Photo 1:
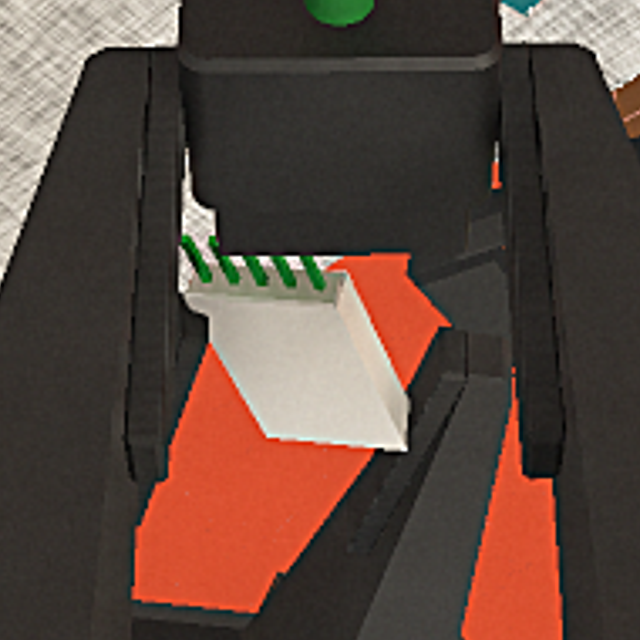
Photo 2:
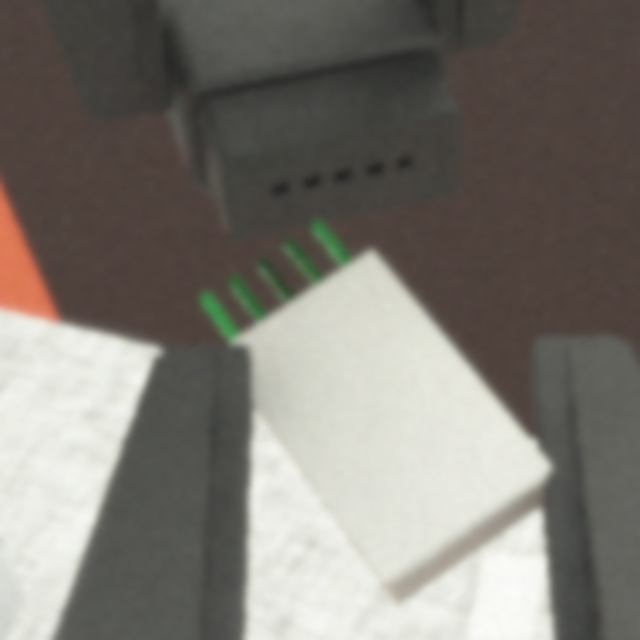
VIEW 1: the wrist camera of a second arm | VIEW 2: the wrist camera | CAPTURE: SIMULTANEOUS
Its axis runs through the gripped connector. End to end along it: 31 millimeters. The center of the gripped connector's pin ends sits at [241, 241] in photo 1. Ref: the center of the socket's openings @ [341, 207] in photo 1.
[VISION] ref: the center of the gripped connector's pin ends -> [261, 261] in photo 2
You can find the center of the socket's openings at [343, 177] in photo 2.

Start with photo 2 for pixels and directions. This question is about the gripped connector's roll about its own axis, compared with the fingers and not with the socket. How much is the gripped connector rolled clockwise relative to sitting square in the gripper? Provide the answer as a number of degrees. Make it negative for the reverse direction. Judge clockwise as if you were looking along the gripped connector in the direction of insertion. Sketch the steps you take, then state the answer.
Across its tip, its midline runs from [201, 300] to [320, 222]
Square in the fingers, that would run from [197, 288] to [323, 234]
So it's rolled about 15° counterclockwise
=> -15
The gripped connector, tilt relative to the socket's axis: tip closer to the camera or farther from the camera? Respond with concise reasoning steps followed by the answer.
If it were straight, the gripped connector would be seen about 47° from end-on
It's seen about 51° from end-on
Its rear end leans 51 - 47 = 4° farther from the camera, so its tip points closer to the camera
=> Closer
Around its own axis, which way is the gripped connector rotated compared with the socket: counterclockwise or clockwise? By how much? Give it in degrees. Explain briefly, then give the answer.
Across its tip, its midline runs from [201, 300] to [320, 222]
Matched to the socket, that would run from [197, 288] to [323, 234]
So it's rolled about 15° counterclockwise
=> 15° counterclockwise
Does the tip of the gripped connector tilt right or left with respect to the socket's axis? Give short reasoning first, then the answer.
Tip at [261, 261]
30 mm back along its center line: [471, 534]
If it were straight, that would be at [365, 572]
The difference has a component of 112.7 px right
At about 14.87 px/mm, that's 112.7 / 14.87 = 7.6 mm
Its rear end leans asin(7.6 / 30) = 15° that way, so its tip points left
=> Left
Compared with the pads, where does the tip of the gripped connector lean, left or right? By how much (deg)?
30° left
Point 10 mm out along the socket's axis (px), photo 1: [342, 281]
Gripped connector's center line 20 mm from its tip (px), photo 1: [310, 369]
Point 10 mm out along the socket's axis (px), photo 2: [377, 265]
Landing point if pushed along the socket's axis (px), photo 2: [243, 208]
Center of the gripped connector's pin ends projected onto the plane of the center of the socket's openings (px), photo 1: [237, 197]
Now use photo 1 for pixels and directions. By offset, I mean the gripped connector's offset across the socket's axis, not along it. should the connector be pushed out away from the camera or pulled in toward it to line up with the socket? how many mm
pulled in toward the camera, 1.5 mm
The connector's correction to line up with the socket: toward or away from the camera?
Toward
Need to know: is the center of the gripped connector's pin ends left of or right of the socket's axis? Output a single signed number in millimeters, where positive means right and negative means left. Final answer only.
-8.1
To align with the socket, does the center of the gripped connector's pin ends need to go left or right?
Right
